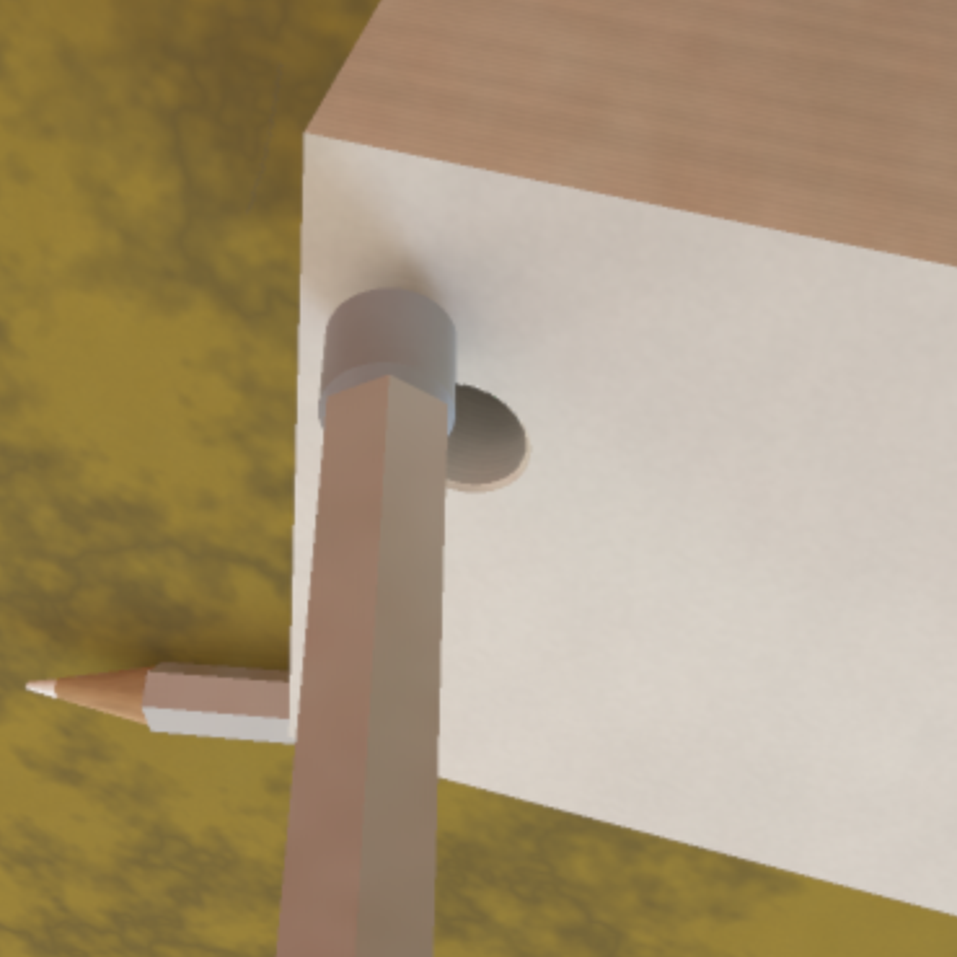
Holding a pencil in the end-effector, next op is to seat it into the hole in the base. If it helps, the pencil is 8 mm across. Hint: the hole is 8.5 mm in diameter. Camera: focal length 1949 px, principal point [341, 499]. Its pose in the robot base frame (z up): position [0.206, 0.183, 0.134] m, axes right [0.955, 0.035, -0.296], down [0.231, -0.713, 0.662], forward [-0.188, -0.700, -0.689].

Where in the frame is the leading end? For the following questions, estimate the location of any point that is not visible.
[391, 328]

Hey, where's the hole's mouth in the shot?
[460, 438]

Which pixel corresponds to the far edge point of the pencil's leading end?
[378, 363]

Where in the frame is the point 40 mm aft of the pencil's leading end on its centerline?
[358, 889]

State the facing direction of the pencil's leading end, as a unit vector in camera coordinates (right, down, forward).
[0.06, -0.72, 0.70]

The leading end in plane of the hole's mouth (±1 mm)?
Yes

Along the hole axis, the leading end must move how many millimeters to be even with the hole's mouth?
0.9 mm

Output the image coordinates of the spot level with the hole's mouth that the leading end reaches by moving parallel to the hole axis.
[395, 319]

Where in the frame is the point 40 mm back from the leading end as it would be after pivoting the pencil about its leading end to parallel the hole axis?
[153, 842]

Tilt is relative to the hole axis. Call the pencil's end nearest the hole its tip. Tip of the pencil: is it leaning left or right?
Left.

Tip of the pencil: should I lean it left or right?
Right.

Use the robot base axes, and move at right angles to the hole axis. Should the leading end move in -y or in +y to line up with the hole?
-y

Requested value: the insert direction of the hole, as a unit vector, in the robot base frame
[0.00, 0.00, -1.00]

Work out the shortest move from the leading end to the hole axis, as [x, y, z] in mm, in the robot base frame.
[4.8, -8.4, 0.0]

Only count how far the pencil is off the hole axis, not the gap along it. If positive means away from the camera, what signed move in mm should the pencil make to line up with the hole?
+7.1 mm

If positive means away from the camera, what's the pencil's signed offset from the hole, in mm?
-7.1 mm
